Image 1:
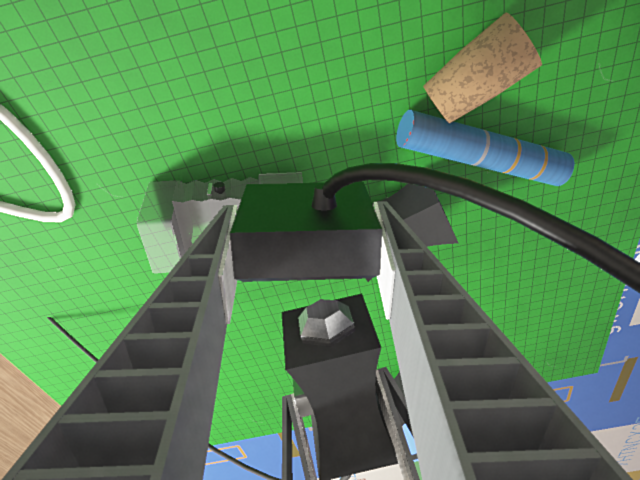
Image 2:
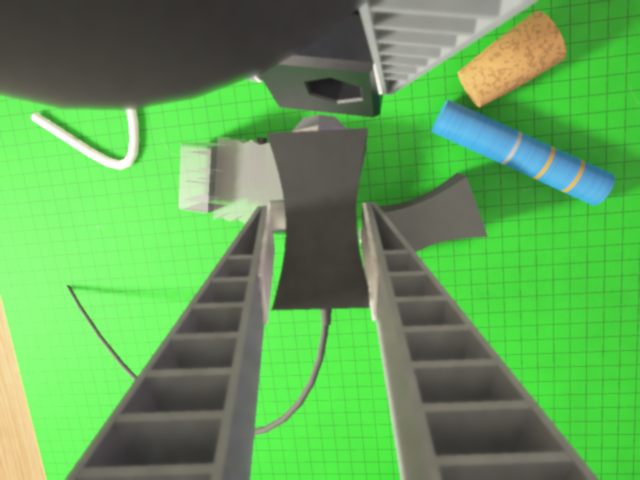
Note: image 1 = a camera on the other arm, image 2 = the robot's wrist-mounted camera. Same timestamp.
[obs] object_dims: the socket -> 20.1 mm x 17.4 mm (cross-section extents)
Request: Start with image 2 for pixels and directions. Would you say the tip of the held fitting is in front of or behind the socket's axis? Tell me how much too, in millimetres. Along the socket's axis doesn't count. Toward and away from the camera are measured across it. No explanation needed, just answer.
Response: 10.1 mm in front
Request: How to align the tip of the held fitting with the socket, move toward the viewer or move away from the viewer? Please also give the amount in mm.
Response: 10.1 mm away
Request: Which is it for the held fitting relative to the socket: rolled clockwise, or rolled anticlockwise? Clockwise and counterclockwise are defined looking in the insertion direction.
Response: Clockwise
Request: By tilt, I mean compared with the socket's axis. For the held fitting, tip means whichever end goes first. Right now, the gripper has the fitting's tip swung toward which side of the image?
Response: Left
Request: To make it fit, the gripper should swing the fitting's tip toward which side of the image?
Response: Right
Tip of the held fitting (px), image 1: (322, 308)
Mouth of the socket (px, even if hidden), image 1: (324, 253)
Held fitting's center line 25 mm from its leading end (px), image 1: (337, 370)
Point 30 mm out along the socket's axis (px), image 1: (325, 333)
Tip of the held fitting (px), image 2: (319, 120)
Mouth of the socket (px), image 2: (334, 91)
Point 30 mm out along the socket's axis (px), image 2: (319, 180)
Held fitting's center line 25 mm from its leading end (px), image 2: (322, 200)
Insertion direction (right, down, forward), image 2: [0.16, -0.99, 0.07]
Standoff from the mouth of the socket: 13.6 mm
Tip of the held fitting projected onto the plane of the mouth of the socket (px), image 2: (326, 77)
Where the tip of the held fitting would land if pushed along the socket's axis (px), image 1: (322, 269)
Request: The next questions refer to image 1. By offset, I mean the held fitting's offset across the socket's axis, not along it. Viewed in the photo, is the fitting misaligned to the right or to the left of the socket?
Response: Left
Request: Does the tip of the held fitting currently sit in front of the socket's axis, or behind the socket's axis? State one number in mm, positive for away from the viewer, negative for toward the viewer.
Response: -10.5
